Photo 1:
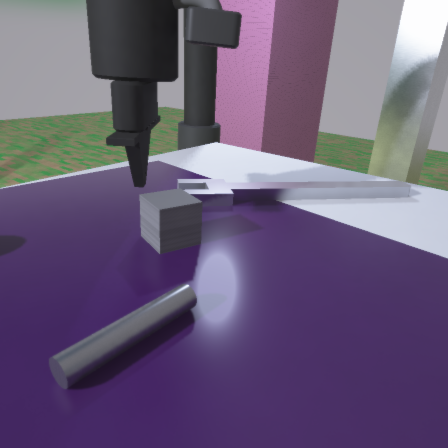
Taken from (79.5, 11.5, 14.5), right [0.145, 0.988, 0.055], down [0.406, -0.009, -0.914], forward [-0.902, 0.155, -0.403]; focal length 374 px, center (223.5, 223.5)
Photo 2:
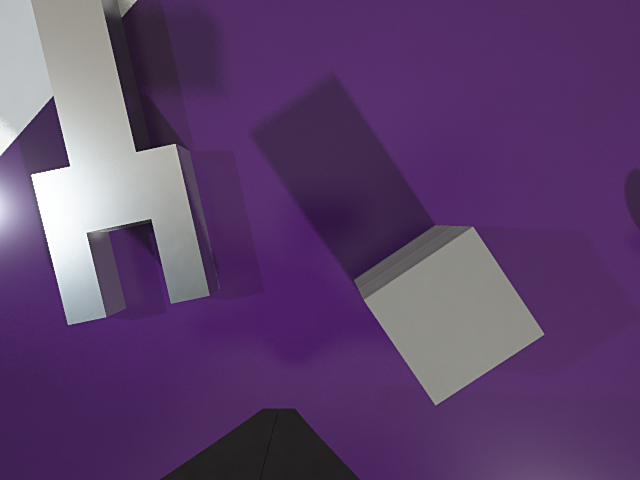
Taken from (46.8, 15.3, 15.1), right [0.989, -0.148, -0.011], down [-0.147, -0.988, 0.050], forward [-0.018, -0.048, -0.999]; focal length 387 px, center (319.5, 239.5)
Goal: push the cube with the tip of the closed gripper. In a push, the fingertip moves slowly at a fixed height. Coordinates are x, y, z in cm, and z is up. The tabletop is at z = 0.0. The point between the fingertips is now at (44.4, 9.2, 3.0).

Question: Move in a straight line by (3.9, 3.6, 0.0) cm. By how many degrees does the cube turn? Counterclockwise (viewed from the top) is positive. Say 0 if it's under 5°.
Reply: -26

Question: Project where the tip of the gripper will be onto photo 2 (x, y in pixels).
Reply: (383, 294)

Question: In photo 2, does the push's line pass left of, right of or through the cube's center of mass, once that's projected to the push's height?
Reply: Left of it

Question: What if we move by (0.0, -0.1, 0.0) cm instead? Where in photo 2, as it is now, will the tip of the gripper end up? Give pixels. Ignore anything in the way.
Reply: (279, 423)

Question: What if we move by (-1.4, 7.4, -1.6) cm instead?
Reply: (215, 202)

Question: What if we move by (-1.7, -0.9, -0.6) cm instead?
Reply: (236, 445)

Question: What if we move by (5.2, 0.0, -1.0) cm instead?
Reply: (431, 384)

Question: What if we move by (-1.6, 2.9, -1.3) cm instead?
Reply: (224, 328)

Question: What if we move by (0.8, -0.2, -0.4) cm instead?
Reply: (305, 415)
